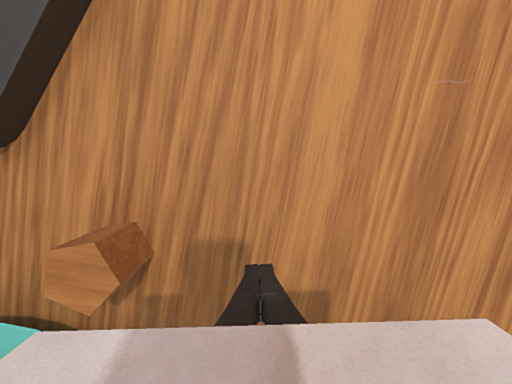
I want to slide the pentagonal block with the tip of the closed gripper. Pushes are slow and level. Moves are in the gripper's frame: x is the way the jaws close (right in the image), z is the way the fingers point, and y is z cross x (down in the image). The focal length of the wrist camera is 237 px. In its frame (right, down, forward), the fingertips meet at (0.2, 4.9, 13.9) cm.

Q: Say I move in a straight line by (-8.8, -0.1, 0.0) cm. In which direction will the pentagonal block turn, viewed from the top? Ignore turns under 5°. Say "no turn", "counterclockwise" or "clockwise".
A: clockwise

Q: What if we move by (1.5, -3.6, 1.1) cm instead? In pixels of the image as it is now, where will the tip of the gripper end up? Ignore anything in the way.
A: (282, 211)

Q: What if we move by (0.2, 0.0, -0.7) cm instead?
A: (262, 281)

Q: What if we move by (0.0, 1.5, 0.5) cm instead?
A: (259, 293)

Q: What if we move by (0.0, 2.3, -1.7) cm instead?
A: (261, 332)

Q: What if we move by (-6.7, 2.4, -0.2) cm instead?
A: (146, 318)
